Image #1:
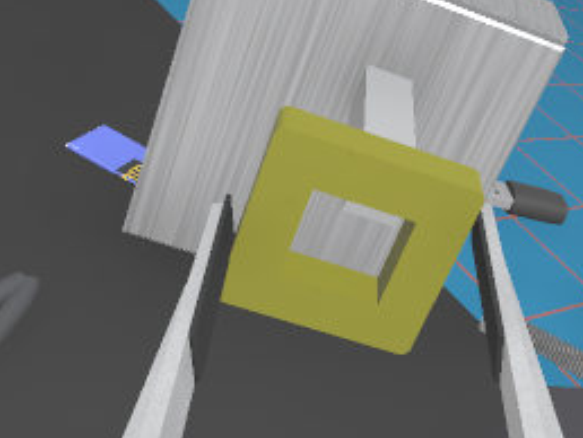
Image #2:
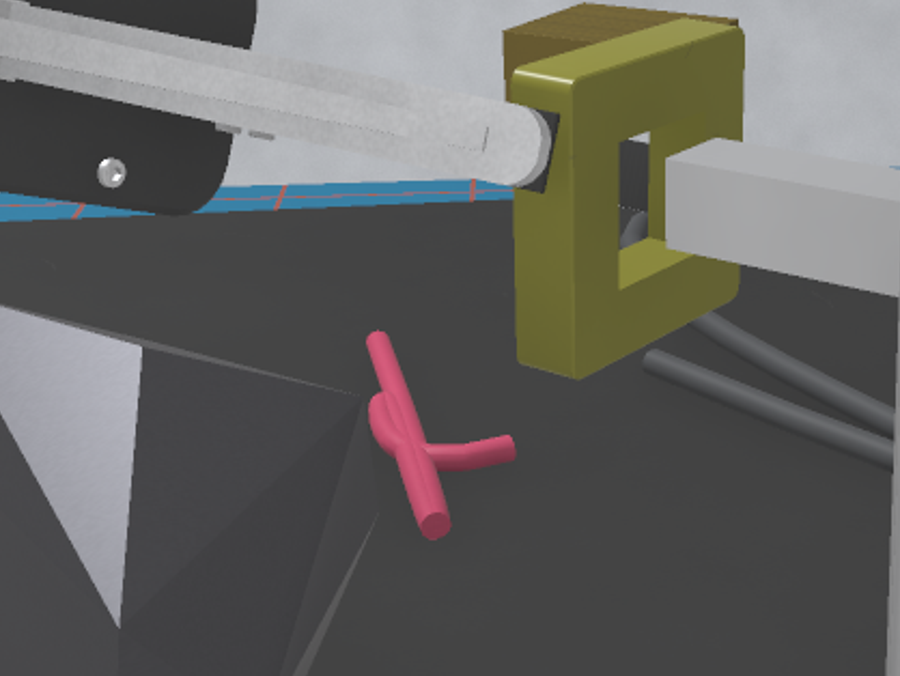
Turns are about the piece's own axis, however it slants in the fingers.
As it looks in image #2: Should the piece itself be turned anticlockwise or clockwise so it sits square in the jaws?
clockwise

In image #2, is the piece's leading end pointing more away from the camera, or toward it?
toward

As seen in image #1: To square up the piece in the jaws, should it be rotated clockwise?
no

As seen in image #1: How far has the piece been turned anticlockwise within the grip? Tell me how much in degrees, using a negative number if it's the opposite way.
-21

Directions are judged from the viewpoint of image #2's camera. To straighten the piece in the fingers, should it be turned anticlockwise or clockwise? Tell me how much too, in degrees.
clockwise, 21 degrees
